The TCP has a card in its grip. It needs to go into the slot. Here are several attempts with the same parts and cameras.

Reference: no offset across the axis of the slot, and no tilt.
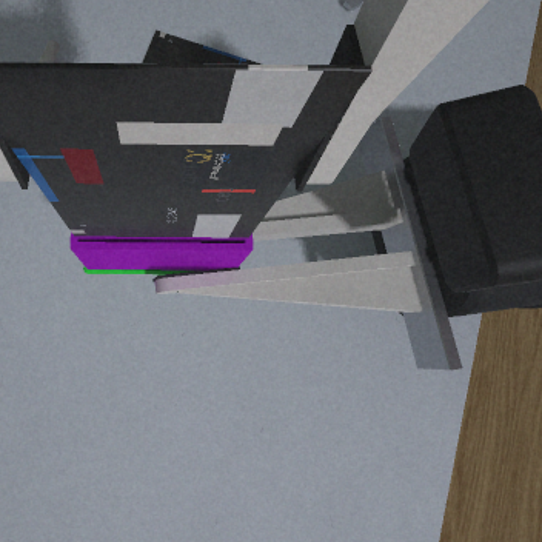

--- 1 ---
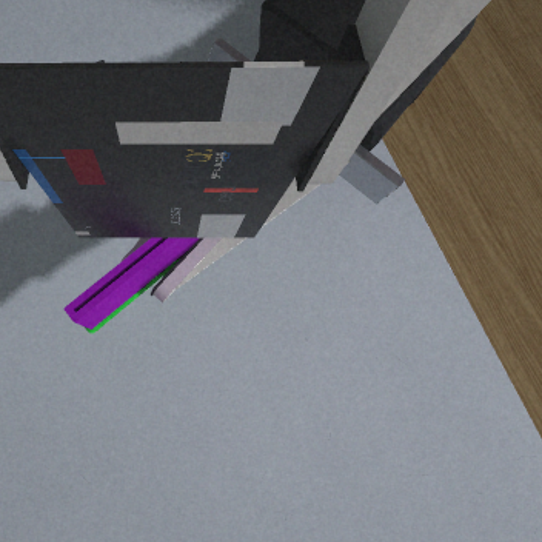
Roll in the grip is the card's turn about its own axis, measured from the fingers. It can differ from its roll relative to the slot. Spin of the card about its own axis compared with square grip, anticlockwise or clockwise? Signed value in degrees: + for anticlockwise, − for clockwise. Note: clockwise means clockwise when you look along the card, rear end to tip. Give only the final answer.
0
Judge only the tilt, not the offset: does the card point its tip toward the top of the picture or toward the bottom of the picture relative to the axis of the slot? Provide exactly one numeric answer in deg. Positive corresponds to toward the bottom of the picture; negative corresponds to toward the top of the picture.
0
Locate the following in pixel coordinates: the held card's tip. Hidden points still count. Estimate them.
(166, 236)
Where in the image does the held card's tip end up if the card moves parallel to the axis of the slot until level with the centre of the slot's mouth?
(166, 244)
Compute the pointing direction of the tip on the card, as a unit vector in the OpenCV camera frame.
[0.02, 0.28, 0.96]

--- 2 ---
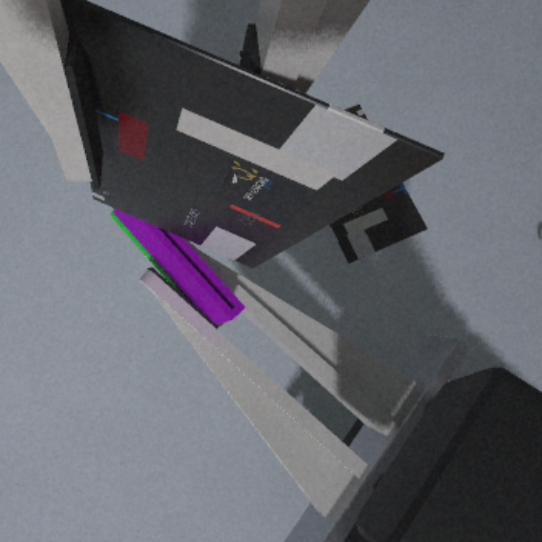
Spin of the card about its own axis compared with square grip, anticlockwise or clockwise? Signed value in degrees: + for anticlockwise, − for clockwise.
-23
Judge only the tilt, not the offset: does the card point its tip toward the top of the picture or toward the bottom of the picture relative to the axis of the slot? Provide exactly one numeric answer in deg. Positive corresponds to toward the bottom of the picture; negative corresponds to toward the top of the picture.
-1
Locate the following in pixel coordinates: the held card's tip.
(173, 232)
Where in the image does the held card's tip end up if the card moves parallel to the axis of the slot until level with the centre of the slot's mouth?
(172, 235)
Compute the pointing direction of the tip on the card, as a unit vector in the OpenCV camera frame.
[-0.09, 0.26, 0.96]

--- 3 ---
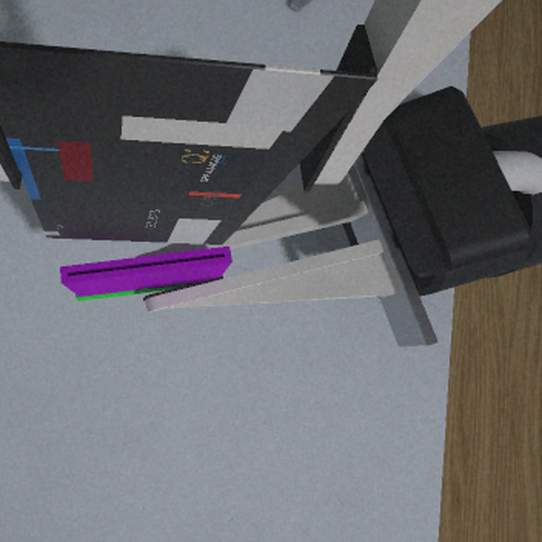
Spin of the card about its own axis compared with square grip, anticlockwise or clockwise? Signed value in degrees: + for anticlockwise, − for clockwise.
0
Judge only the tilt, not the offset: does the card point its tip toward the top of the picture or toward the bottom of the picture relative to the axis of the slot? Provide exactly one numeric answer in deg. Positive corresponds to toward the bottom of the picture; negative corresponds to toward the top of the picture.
2
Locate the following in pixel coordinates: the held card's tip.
(136, 240)
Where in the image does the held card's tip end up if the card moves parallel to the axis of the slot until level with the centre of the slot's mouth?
(139, 253)
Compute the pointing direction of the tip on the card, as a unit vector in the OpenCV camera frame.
[-0.13, 0.31, 0.94]
